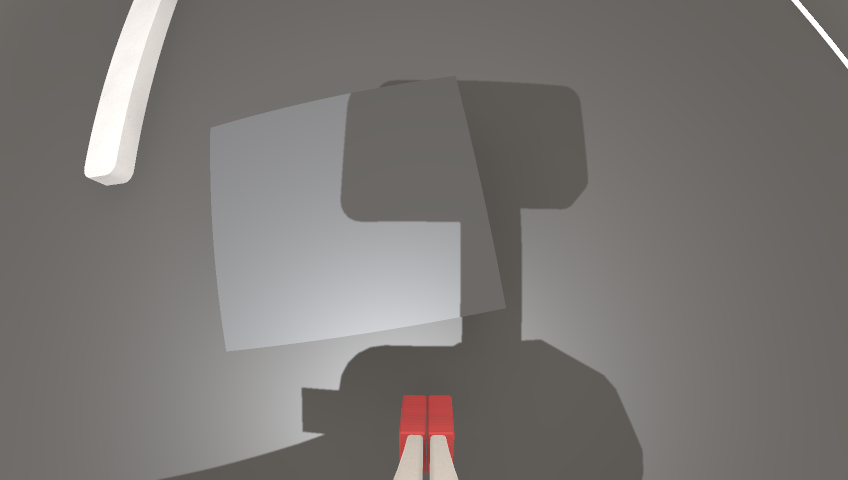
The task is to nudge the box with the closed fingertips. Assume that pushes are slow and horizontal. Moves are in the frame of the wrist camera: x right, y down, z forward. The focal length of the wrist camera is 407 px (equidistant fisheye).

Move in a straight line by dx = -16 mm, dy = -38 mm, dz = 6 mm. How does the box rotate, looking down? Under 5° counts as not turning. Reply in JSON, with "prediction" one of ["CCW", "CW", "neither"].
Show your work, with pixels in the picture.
The push goes from (426, 415) to (373, 286).
In the picture, it goes mostly up.
The center of mass is at (350, 219).
The push's line passes through the center of mass.
Pushing up, through the center of mass, slides it with almost no turn.
Answer: {"prediction": "neither"}

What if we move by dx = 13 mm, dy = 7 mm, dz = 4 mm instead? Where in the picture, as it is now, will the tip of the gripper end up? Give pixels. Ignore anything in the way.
(467, 428)

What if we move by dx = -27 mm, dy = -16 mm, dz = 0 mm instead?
(333, 362)
